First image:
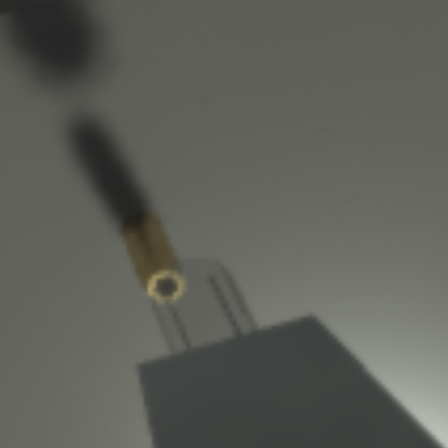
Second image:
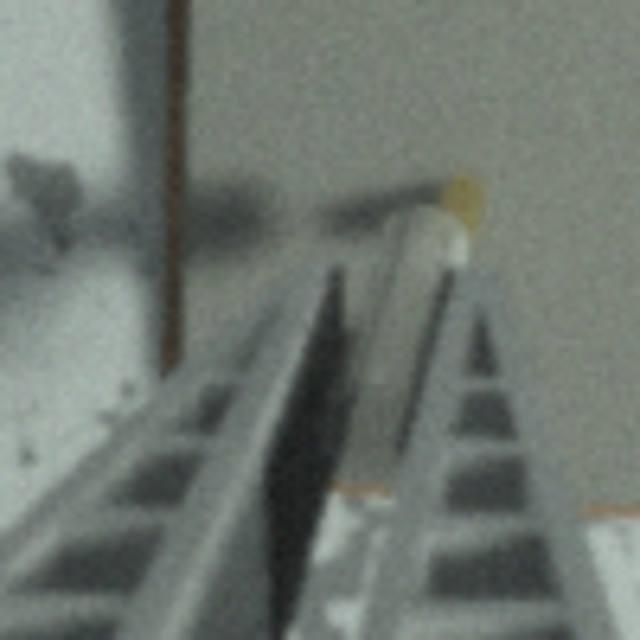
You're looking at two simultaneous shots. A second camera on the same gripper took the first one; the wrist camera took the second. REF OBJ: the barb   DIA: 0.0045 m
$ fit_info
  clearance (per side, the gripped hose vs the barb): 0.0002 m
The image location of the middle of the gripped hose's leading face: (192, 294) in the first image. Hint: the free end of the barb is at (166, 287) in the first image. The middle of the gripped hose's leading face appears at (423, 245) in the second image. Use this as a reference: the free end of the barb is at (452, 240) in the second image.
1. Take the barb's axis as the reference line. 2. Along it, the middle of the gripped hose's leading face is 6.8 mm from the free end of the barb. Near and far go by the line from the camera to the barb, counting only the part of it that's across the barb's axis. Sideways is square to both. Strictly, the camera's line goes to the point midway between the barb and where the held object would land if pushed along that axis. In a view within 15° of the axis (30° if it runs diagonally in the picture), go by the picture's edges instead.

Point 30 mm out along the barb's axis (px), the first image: (232, 442)
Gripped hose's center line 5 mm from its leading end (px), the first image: (203, 317)
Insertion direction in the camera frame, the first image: [0.00, -0.44, 0.90]
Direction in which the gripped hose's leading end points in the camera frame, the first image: [0.00, -0.44, 0.90]
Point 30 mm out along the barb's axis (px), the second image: (423, 360)
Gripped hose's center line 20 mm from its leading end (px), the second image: (402, 325)
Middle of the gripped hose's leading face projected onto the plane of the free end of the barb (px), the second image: (429, 222)
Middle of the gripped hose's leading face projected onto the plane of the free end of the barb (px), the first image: (179, 264)
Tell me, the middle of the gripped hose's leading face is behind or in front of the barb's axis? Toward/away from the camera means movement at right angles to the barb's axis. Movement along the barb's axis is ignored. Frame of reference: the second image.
In front
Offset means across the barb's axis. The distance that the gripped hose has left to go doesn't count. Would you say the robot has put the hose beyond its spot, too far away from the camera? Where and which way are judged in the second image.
No
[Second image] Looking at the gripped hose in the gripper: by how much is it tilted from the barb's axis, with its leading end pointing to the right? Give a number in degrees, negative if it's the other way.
0
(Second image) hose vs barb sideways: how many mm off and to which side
2.4 mm, left
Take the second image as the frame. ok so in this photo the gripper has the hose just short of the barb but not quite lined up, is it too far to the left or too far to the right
too far to the left
